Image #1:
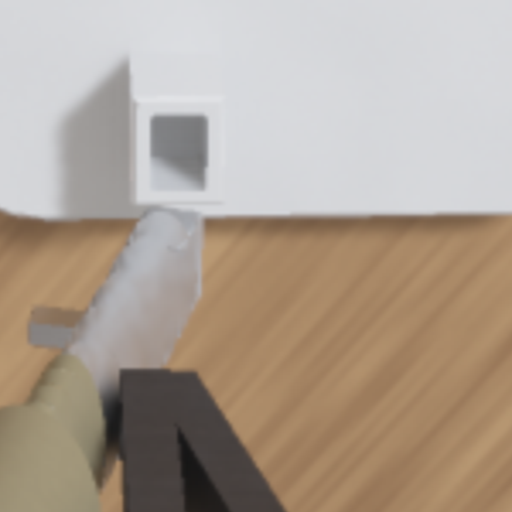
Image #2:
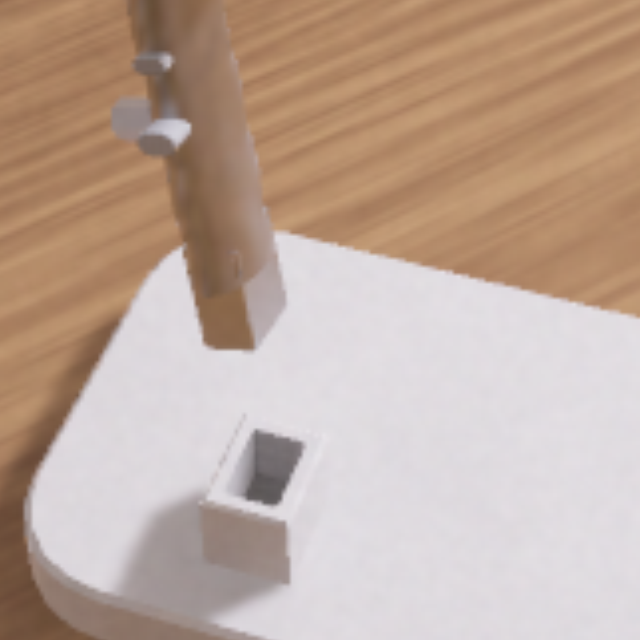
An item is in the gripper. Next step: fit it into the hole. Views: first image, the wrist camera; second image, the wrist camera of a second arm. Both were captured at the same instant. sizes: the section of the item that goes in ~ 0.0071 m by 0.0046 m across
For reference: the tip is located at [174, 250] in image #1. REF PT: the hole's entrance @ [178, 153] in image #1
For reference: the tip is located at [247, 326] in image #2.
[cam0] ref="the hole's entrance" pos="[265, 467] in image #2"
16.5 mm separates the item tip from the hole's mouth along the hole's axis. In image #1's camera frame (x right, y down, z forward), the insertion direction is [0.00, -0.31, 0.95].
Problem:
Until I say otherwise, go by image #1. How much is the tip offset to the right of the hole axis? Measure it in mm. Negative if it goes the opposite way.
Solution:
-1
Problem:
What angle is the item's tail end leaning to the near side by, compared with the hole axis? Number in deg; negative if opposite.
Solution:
13
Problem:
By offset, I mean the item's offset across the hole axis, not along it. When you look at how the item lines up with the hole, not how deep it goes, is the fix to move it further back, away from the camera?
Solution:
Yes
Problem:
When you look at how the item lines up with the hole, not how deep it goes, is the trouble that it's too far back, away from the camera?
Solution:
No
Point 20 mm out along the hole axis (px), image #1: [193, 280]
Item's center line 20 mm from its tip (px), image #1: [122, 345]
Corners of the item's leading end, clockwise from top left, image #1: [147, 204], [204, 210], [201, 297], [144, 290]
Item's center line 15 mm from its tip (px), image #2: [210, 160]
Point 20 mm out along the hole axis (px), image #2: [258, 305]
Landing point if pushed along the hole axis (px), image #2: [253, 458]
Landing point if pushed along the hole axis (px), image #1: [163, 147]
